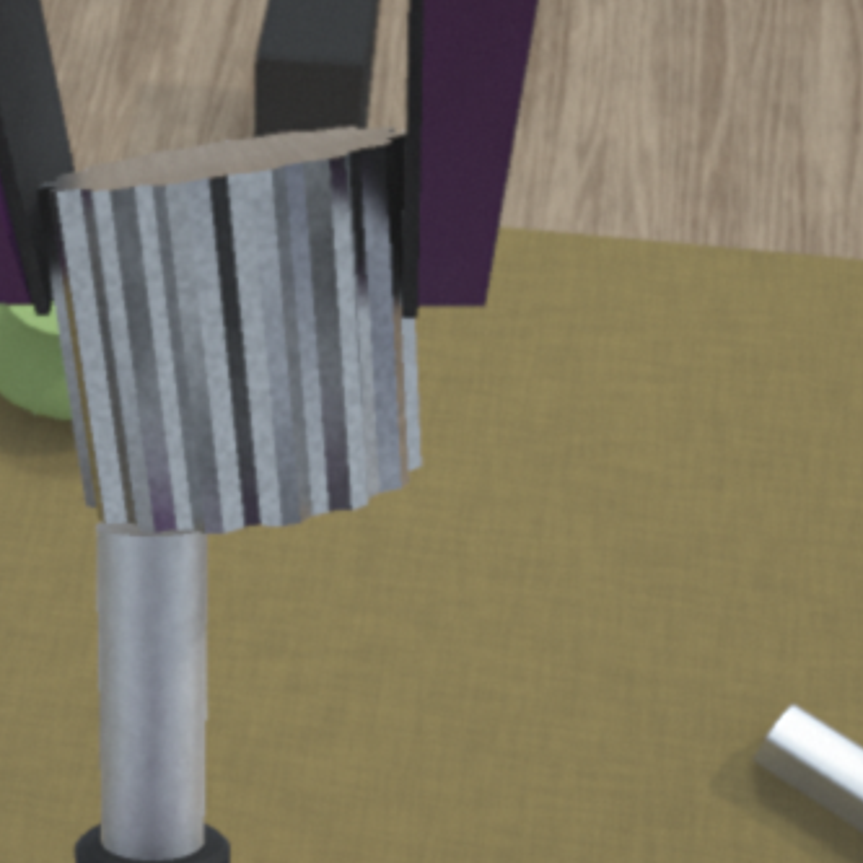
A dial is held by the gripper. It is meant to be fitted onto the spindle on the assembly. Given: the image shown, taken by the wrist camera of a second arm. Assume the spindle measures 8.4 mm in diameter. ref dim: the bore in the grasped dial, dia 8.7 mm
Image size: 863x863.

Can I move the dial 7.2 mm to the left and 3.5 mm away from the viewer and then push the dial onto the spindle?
No. Swing the dial's tail end 7.2° to the right and 6.3° away from the viewer, pivoting on its leading end. Then make that move, and push it straight on.
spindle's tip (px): (152, 525)
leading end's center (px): (250, 479)
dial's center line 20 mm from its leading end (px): (221, 176)
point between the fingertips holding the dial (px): (233, 254)
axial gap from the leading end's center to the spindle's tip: 4.0 mm
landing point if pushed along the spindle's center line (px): (249, 534)
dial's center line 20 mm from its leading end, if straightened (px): (258, 171)
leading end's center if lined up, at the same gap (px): (152, 471)
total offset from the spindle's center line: 8.0 mm
